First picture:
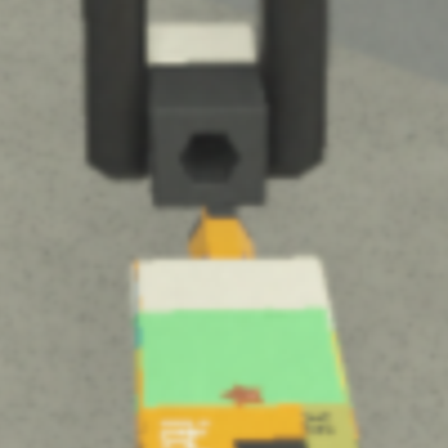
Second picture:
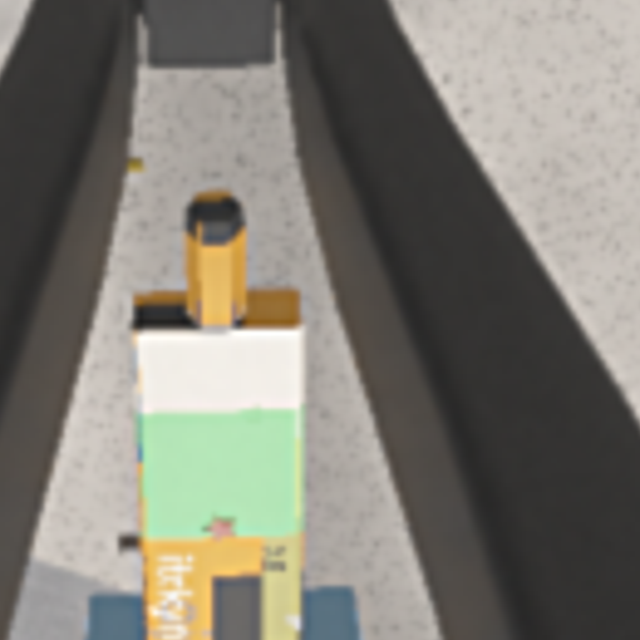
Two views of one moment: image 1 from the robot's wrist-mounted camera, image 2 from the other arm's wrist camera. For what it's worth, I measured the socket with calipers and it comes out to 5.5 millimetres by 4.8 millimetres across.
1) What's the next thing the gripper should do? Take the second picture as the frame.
It's lined up and straight, so slide it straight in.
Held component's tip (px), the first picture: (219,233)
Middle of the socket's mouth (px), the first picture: (209,159)
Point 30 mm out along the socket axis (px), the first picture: (227,300)
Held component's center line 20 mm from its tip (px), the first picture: (231,337)
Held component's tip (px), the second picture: (214,206)
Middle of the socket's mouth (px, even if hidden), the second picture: (210,38)
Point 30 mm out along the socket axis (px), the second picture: (216,324)
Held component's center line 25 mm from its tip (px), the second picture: (218,424)
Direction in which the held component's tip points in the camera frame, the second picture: [-0.01, -0.89, -0.46]
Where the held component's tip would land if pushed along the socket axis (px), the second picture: (210,39)
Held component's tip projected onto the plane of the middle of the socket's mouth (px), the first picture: (209,158)
